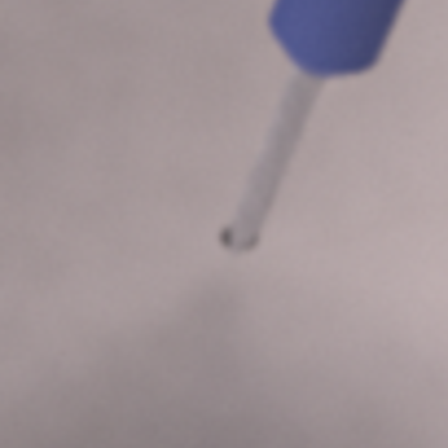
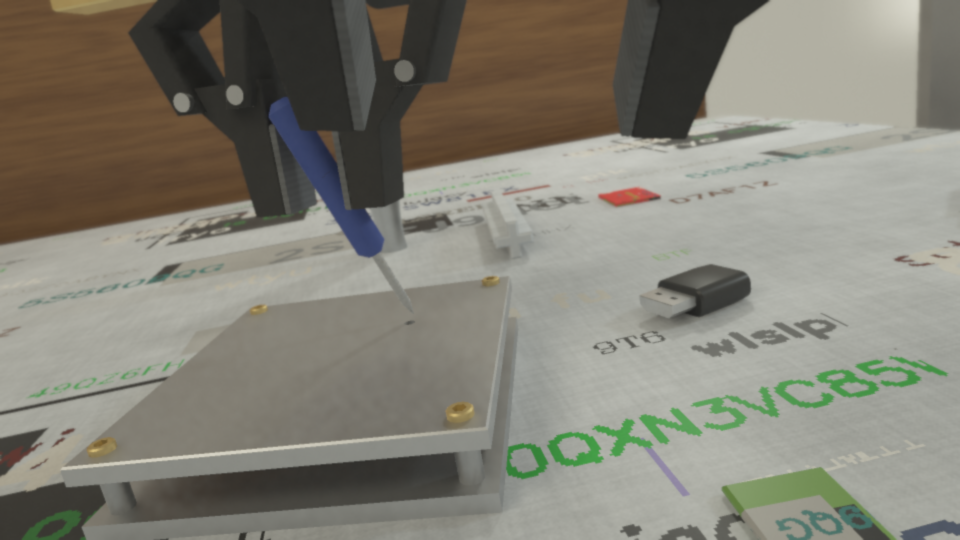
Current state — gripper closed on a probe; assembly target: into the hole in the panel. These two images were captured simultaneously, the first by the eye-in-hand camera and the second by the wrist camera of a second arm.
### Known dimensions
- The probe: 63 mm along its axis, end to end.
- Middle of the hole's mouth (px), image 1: (239, 237)
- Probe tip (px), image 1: (232, 257)
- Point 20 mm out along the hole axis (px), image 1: (225, 33)
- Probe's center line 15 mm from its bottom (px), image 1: (295, 105)
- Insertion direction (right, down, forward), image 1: [-0.03, 0.67, 0.74]
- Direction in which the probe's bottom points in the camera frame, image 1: [-0.36, 0.69, 0.62]
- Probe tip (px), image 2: (413, 313)
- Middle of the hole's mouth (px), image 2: (409, 322)
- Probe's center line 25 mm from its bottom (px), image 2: (363, 234)
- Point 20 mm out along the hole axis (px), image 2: (395, 250)
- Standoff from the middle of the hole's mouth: 1.2 mm
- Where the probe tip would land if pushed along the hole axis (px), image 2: (414, 317)
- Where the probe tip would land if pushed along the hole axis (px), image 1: (233, 268)
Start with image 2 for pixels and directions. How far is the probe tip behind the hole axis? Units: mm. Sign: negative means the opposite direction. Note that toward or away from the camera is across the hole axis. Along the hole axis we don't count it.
3.0
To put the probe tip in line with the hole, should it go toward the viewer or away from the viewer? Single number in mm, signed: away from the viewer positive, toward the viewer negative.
-3.0
